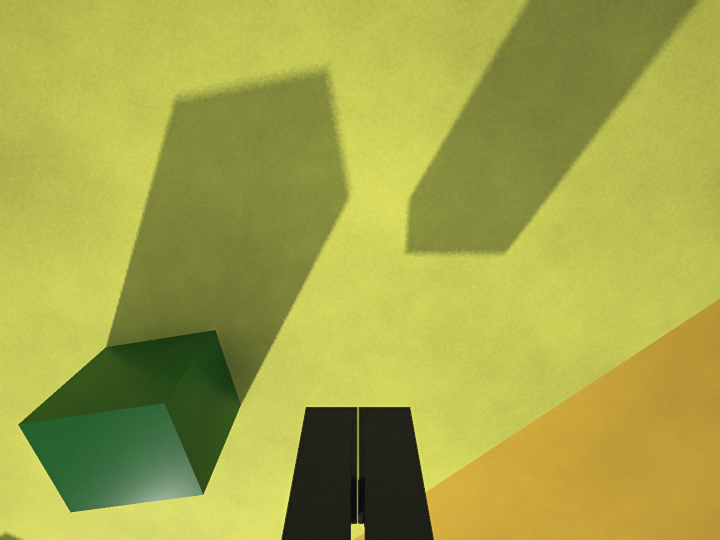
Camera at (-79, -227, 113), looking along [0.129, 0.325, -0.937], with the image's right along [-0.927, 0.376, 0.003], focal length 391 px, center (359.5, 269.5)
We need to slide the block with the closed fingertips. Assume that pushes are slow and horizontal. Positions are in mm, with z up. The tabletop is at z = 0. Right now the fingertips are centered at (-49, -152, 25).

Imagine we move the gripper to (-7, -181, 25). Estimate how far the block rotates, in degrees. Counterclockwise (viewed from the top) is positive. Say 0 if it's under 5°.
15

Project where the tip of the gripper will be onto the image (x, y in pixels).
(177, 395)

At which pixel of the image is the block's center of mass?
(149, 413)

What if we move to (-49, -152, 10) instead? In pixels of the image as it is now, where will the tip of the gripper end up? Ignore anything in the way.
(358, 393)

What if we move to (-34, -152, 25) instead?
(309, 443)
